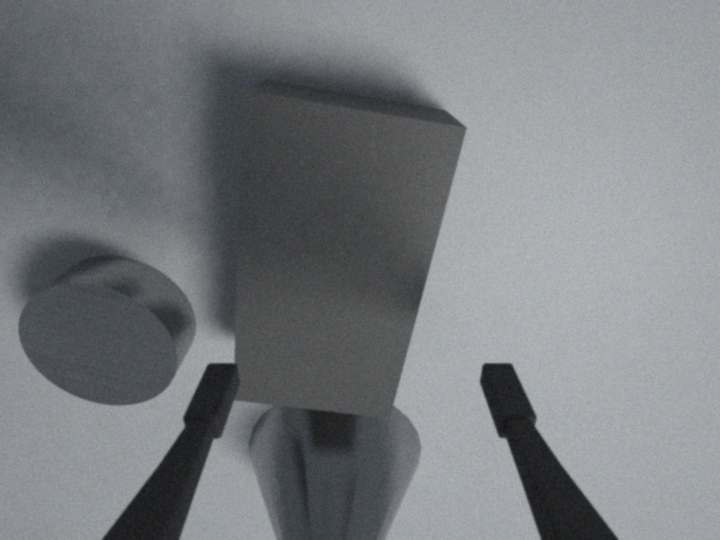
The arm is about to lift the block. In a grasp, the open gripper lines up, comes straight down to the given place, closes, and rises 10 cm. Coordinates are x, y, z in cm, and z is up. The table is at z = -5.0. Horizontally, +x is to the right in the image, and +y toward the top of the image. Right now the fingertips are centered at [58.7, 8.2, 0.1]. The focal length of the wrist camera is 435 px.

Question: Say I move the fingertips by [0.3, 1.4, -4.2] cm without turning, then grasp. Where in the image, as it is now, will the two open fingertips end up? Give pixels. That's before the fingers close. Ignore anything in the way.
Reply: [273, 255] and [464, 255]

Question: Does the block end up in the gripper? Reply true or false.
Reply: false

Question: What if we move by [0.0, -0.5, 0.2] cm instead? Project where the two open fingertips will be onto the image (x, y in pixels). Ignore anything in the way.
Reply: [240, 393] and [479, 393]

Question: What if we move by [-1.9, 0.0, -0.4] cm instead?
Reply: [172, 363] and [407, 363]
